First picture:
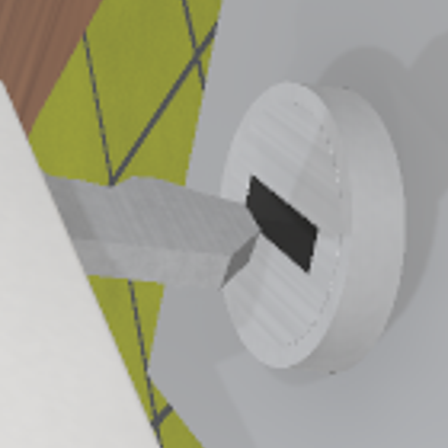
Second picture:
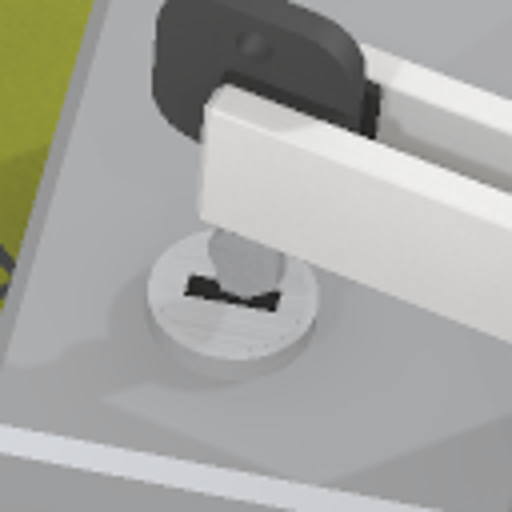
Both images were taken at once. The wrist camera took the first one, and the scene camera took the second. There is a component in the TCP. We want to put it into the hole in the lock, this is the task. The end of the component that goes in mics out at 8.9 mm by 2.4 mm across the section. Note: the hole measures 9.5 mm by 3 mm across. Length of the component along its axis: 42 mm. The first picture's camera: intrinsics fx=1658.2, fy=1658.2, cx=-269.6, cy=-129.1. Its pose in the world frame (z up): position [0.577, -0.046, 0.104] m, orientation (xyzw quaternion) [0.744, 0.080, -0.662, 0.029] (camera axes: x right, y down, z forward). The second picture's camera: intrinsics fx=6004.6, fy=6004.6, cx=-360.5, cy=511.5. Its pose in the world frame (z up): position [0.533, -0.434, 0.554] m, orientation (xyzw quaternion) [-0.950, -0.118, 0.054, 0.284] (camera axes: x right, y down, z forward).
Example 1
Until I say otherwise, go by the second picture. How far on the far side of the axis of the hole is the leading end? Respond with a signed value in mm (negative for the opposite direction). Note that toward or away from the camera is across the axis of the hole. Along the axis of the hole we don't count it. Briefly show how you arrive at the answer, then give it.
The second picture: leading end at (237, 285), hole at (233, 293)
The first picture: leading end at (246, 233), hole at (279, 222)
Let g be the gap along the axis, d the offset away from the second picture's camera, and s the offset to the right in the second picture
s ≈ 0.4 mm
In the second picture it looks 0.8 mm out along the axis: 0.64 g + 0.77 d = 0.8
In the first picture it looks 1.8 mm out along the axis: 0.89 g - 0.08 d - 0.44 s = 1.8
Solving: g = 2.2 mm, d = -0.8 mm
So: -0.8
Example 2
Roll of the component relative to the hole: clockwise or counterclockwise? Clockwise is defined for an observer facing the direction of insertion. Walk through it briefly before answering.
Across its leading end, its midline runs from (225, 281) to (249, 290)
Matched to the hole, that would run from (224, 283) to (250, 288)
So it's rolled about 14° clockwise
So: clockwise
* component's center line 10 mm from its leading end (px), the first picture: (91, 215)
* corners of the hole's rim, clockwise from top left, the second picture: (189, 273), (282, 291), (276, 313), (184, 295)
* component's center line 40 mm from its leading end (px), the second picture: (263, 18)
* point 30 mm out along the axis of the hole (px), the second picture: (252, 96)
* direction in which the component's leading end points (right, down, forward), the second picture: [0.02, 0.61, 0.79]
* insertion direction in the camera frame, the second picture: [0.02, 0.61, 0.79]
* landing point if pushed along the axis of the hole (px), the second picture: (236, 299)
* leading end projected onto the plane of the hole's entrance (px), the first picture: (280, 236)
